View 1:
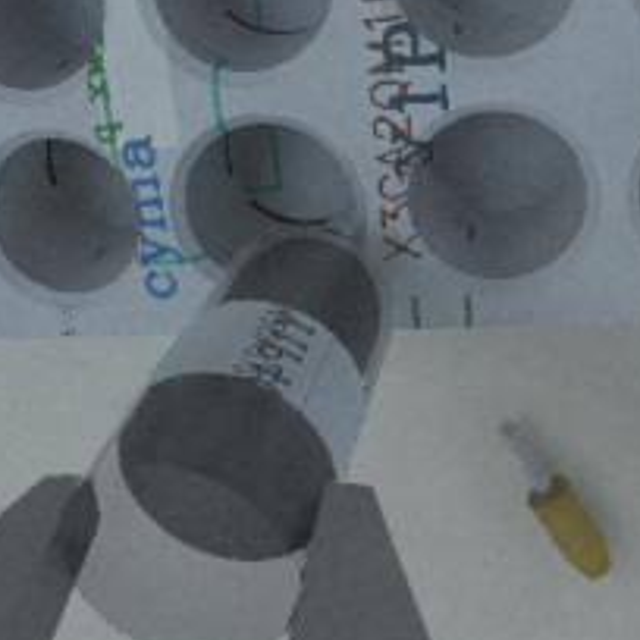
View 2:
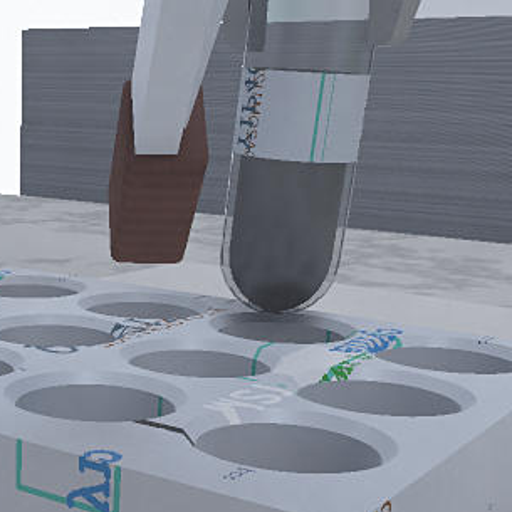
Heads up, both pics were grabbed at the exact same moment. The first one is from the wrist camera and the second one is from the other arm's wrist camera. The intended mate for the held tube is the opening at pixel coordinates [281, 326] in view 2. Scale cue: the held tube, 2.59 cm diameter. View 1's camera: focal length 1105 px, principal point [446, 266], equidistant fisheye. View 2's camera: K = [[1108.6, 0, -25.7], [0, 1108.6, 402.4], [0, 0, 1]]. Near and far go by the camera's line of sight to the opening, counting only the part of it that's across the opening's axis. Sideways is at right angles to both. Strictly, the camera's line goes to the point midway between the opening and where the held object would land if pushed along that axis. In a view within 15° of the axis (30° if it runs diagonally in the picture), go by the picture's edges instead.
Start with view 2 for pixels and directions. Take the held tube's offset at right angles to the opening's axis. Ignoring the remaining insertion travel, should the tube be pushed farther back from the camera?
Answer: No.

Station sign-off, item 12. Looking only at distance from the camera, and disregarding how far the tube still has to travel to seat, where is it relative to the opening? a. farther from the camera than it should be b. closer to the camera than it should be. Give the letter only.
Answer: a
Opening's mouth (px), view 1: [266, 212]
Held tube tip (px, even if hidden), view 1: [323, 276]
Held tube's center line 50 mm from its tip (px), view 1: [229, 462]
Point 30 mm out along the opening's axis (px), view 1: [217, 299]
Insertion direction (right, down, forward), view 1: [0.06, -0.41, 0.91]
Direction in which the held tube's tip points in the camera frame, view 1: [0.12, -0.41, 0.90]
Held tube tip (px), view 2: [271, 312]
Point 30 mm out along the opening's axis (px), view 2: [294, 183]
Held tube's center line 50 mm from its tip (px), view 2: [304, 80]
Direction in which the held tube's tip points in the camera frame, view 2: [-0.05, 0.95, 0.32]
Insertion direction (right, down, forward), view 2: [-0.01, 0.96, 0.29]
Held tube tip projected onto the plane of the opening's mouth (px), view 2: [271, 313]
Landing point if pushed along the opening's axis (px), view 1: [324, 275]

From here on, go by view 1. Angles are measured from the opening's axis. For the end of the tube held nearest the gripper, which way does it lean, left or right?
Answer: left

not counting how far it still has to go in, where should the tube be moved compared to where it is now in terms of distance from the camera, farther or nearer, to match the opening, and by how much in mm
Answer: nearer, 5.5 mm

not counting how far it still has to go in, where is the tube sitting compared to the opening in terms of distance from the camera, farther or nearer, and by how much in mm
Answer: farther, 5.5 mm
